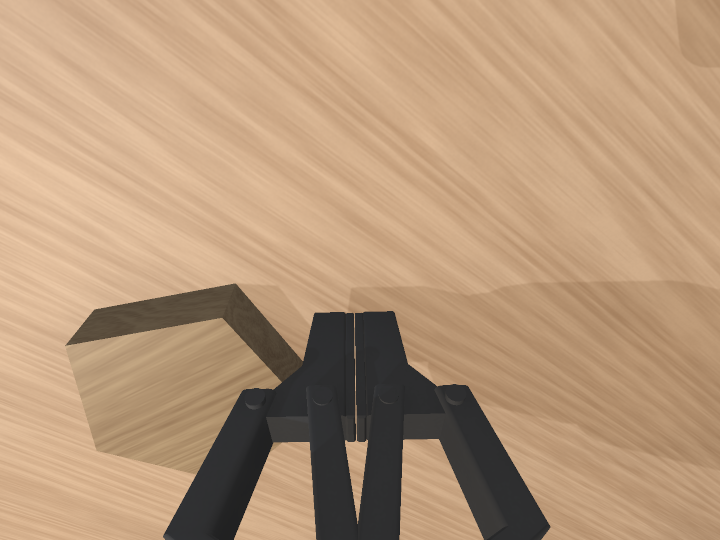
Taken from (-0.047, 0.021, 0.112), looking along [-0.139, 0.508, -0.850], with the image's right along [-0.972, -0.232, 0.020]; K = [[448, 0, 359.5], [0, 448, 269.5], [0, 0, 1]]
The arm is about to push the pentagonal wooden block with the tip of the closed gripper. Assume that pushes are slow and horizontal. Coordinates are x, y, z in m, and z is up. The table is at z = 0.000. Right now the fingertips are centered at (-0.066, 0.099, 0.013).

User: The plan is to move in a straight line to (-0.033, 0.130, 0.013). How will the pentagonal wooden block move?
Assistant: It slides along with almost no turn.

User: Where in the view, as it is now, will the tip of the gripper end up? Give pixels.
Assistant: (225, 384)

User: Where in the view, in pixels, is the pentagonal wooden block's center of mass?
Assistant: (196, 388)

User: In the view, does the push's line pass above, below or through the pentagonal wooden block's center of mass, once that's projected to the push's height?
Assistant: Through it
